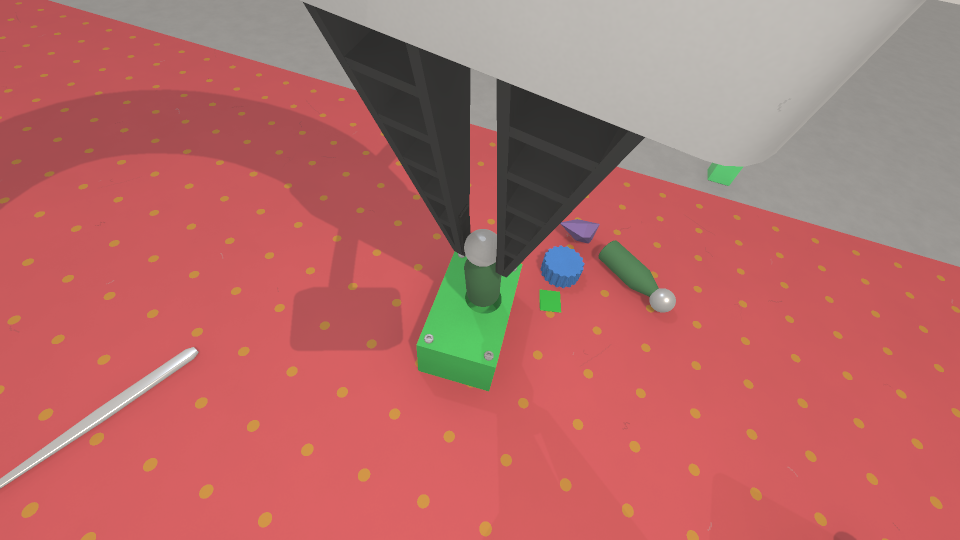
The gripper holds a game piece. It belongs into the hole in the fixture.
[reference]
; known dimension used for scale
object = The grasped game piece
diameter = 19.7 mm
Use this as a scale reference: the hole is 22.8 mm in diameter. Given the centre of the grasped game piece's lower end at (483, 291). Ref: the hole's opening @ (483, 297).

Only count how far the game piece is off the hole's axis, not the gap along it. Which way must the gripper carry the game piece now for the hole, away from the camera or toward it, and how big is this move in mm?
Away from the camera, 3 mm.
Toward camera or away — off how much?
3 mm toward the camera.
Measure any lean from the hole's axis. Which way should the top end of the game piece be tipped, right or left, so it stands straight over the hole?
It should be tipped right.
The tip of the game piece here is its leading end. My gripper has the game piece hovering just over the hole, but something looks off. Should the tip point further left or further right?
Further left.
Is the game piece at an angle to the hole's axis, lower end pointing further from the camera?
yes
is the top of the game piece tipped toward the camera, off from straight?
yes
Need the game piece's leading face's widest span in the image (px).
31 px
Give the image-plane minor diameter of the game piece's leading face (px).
29 px
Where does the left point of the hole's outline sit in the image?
(465, 294)
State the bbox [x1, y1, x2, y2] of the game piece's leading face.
[467, 277, 498, 306]
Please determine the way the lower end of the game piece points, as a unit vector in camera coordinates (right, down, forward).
[0.00, 0.42, 0.91]
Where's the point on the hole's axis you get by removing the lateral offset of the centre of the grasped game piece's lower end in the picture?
(485, 288)
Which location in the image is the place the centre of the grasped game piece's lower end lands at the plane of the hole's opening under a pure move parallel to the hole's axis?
(481, 301)
